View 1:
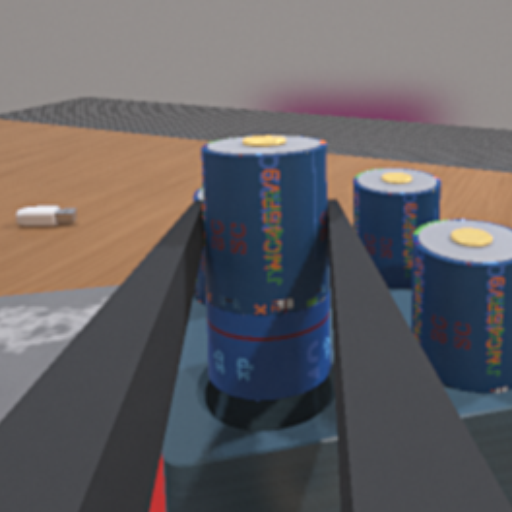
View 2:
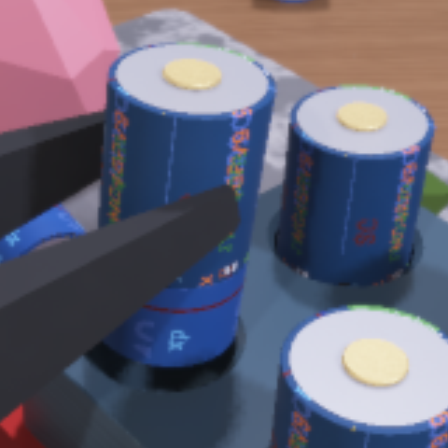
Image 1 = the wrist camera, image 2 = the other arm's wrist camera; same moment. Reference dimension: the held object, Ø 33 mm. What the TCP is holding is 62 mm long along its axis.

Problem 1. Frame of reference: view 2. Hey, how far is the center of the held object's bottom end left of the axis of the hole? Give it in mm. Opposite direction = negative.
-0.4
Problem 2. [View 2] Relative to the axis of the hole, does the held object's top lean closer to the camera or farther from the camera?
farther
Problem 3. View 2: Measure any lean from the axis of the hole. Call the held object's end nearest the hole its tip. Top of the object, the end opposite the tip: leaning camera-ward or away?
Away
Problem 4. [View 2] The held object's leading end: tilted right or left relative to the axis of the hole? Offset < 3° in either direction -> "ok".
left
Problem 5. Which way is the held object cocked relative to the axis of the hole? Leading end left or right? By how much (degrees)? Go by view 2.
left, 4°
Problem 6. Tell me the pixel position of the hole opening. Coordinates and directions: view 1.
[268, 381]
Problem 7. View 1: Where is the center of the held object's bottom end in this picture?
[269, 366]
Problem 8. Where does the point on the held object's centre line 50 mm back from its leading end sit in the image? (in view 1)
[265, 185]
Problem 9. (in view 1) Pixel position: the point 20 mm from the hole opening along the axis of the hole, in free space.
[267, 313]
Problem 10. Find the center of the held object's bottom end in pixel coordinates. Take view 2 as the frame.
[163, 320]
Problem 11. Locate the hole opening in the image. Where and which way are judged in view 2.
[161, 333]
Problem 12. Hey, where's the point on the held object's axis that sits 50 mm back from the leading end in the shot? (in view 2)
[186, 126]
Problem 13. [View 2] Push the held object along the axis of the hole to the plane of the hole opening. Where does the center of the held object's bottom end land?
[163, 334]
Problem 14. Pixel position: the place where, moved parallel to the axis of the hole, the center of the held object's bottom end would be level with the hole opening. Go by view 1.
[270, 381]
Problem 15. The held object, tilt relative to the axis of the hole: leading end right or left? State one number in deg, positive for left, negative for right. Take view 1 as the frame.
0
